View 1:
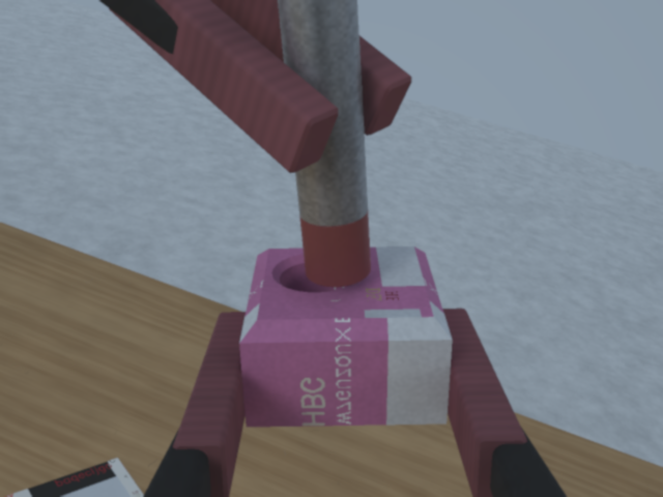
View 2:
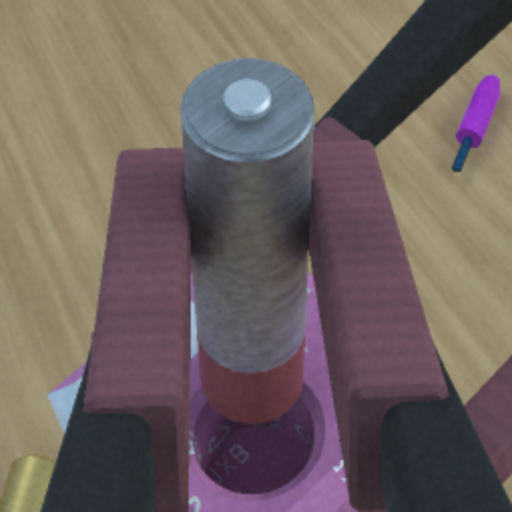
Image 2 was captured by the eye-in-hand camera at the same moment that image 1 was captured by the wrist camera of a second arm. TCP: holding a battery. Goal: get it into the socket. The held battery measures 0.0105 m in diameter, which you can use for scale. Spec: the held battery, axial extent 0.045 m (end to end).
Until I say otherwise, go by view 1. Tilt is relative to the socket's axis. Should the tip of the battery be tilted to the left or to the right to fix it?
The tip should be tilted to the left.

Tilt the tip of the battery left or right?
Left

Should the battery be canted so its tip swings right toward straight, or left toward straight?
Left

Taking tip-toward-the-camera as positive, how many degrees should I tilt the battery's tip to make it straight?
4 degrees

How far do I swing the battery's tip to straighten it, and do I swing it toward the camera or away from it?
4°, toward the camera

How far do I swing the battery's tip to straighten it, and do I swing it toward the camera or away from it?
4°, toward the camera

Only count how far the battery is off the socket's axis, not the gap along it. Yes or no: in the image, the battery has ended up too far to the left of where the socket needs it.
No

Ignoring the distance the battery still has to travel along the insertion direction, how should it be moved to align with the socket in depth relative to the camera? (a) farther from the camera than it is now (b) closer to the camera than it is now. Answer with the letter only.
a

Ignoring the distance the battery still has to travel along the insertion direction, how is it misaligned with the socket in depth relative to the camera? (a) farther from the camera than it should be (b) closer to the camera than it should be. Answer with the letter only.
b
